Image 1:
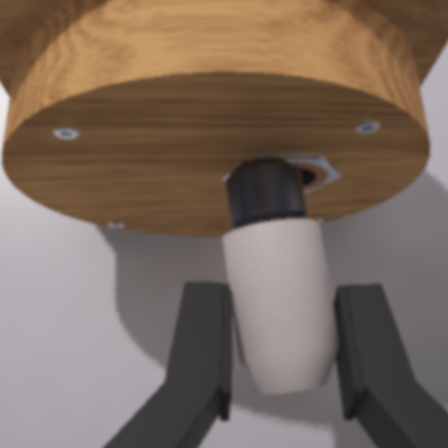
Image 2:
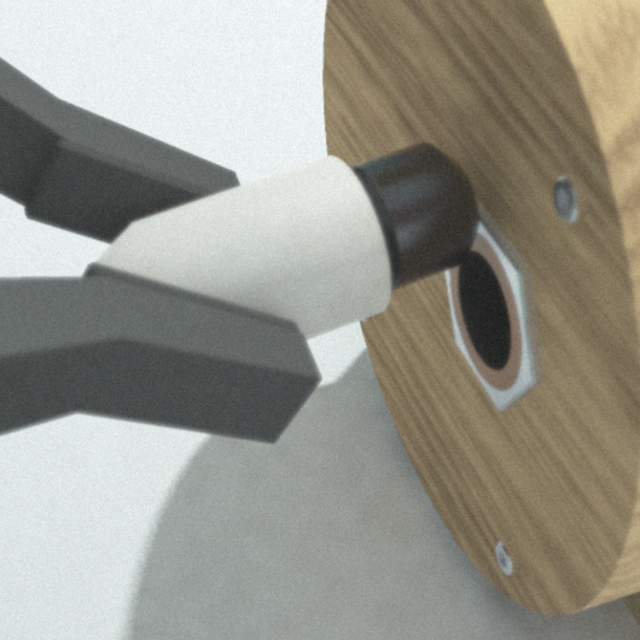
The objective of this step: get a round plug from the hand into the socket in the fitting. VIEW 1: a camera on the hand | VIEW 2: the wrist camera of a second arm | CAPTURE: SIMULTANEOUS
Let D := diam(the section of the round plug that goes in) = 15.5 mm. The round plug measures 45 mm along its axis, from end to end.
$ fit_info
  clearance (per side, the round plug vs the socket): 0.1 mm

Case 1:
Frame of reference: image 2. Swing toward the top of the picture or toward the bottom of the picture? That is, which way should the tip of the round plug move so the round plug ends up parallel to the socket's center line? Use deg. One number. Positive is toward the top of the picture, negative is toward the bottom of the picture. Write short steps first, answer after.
Tip at (455, 198)
30 mm back along its center line: (229, 280)
If it were straight, that would be at (219, 255)
The difference has a component of 26.6 px toward the bottom of the picture
At about 8.71 px/mm, that's 26.6 / 8.71 = 3.1 mm
Its tail end leans asin(3.1 / 30) = 6° that way, so its tip points toward the top of the picture
Answer: -6

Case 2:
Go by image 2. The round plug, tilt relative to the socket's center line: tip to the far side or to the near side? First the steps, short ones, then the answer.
Tip at (455, 198)
30 mm back along its center line: (229, 280)
If it were straight, that would be at (219, 255)
The difference has a component of 2.0 px to the near side
At about 1.5 px/mm, that's 2.0 / 1.5 = 1.3 mm
Its tail end leans asin(1.3 / 30) = 2° that way, so its tip points to the far side
Answer: Far side

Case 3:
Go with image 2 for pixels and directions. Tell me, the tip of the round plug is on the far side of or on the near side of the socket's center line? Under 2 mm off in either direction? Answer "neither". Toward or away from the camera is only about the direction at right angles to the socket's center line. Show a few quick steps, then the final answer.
Image 2: tip at (455, 198), socket at (483, 311)
Image 1: tip at (260, 166), socket at (282, 179)
Let g be the gap along the axis, d the offset away from image 2's camera, and s the offset downward in image 2
s ≈ -14.3 mm
In image 2 it looks 0.0 mm out along the axis: 0.93 g + 0.37 d + 0.02 s = 0.0
In image 1 it looks -4.3 mm across the axis (right is positive): -0.82 d + 0.57 s = -4.3
Solving: g = 2.2 mm, d = -4.7 mm
Answer: Near side

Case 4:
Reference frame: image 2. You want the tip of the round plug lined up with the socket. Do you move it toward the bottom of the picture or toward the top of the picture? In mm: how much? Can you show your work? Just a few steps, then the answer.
Tip at (455, 198), socket at (483, 311)
Gap along the axis ≈ 2.2 mm
Pushed straight in, it lands at (472, 194)
Its miss has a component of 115.5 px toward the top of the picture
Scale that way ≈ 8.07 px/mm
Offset = 115.5 / 8.07 = 14.3 mm
Answer: 14.3 mm down
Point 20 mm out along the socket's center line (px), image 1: (287, 264)
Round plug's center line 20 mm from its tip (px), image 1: (275, 261)
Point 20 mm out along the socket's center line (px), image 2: (336, 349)
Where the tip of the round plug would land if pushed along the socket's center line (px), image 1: (260, 156)

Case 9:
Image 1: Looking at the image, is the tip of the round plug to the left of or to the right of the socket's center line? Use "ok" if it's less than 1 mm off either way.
Left

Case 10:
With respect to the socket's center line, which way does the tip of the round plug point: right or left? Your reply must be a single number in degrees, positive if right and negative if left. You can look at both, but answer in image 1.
-6

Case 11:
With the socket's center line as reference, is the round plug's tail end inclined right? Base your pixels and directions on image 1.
Yes
